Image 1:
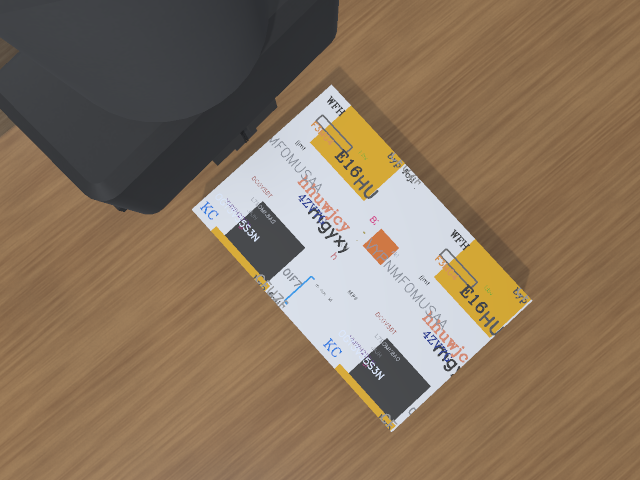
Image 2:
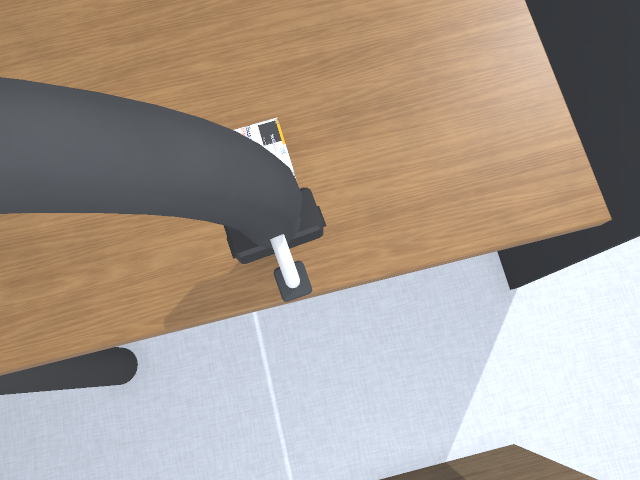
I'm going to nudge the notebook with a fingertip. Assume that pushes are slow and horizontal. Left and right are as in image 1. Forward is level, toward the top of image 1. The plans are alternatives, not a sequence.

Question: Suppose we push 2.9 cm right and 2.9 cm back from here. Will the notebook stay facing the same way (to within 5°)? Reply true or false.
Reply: true

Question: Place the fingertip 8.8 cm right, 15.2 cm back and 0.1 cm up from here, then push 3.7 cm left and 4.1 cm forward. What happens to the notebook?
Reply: It slides, and turns clockwise by about 15° (seen from above).

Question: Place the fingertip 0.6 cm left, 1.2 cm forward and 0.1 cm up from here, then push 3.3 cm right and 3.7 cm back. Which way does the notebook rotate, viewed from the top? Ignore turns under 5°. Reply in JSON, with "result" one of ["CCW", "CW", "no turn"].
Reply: {"result": "no turn"}

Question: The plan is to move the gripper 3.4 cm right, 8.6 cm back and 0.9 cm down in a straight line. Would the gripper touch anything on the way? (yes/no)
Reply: yes

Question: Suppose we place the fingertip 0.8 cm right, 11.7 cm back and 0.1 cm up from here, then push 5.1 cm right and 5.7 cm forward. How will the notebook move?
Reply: It slides along with almost no turn.

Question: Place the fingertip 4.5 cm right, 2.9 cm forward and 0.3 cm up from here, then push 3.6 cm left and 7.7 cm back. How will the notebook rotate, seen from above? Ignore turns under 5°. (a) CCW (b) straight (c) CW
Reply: a

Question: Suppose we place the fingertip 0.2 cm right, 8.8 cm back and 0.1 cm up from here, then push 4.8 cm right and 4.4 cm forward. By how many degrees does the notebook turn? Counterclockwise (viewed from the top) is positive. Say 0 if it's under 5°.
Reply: -14

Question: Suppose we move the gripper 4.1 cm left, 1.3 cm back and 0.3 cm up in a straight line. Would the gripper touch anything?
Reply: No.

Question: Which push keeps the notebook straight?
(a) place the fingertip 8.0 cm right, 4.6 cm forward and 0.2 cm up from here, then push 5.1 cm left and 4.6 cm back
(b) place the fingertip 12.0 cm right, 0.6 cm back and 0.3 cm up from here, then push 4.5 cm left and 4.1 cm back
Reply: (b)
